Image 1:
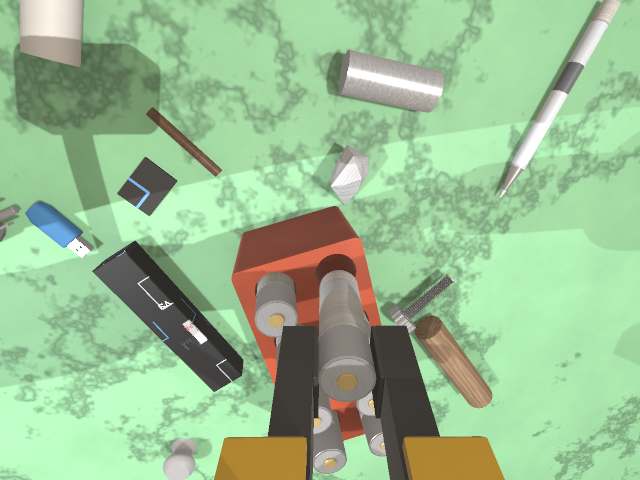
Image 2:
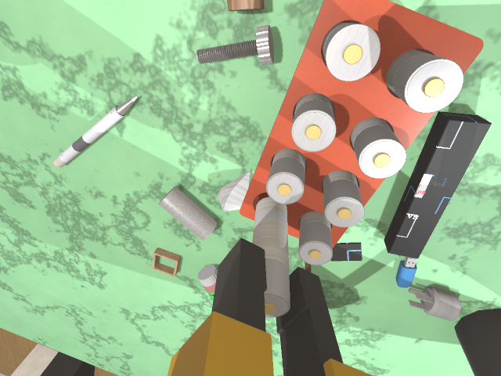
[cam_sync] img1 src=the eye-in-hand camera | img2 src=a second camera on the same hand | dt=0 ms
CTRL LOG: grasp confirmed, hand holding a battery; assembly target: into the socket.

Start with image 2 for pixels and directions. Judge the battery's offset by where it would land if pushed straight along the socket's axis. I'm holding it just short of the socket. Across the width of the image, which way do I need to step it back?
To the left.
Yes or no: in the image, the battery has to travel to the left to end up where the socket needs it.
Yes
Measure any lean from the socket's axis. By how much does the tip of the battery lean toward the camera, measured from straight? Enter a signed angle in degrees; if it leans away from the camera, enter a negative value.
4°
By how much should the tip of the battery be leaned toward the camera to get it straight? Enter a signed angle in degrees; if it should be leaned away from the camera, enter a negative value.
-4°
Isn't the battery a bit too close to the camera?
Yes
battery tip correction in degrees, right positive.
7
